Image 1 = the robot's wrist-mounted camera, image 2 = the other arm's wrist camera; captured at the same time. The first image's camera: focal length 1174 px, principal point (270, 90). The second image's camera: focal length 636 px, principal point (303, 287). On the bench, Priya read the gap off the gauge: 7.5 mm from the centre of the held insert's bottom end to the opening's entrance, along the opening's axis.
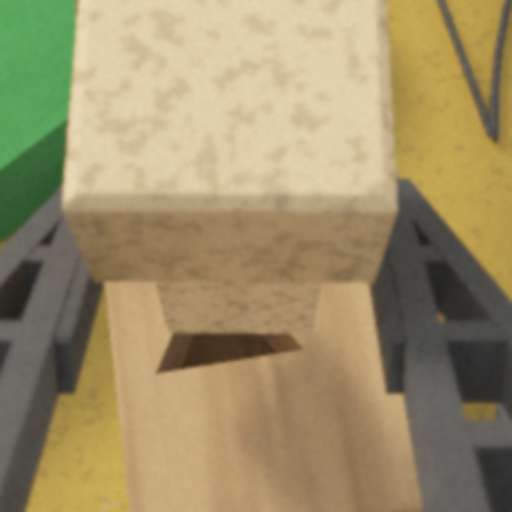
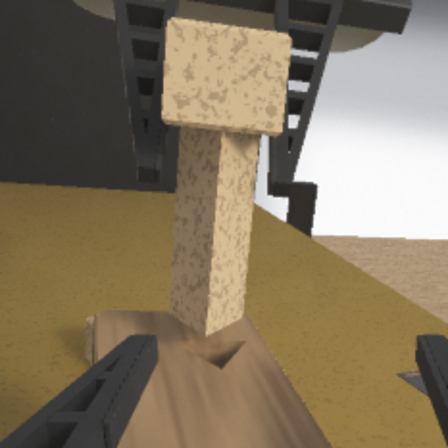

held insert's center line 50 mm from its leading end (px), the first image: (235, 136)

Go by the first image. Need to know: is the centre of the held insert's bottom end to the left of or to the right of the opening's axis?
right

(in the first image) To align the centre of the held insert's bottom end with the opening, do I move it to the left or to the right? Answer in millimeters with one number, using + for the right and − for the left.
-2.6
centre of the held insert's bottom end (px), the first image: (240, 292)
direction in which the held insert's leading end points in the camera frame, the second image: [-0.11, 0.96, 0.24]

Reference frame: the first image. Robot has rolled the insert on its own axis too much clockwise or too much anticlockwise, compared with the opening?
clockwise
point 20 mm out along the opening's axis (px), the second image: (220, 271)
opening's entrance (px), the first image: (223, 320)
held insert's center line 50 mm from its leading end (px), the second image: (222, 107)

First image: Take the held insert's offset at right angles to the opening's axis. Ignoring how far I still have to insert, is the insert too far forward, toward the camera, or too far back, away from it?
It's too far back.
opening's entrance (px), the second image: (213, 349)
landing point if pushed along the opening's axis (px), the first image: (242, 310)
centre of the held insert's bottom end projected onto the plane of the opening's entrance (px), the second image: (203, 350)
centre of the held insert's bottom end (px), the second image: (205, 322)
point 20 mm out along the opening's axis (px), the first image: (217, 267)

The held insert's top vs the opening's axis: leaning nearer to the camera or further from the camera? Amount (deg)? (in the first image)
nearer, 3°

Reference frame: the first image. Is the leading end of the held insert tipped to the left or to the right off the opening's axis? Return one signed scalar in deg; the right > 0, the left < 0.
0

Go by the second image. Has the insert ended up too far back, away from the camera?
No

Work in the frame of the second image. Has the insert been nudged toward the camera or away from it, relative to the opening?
Toward it
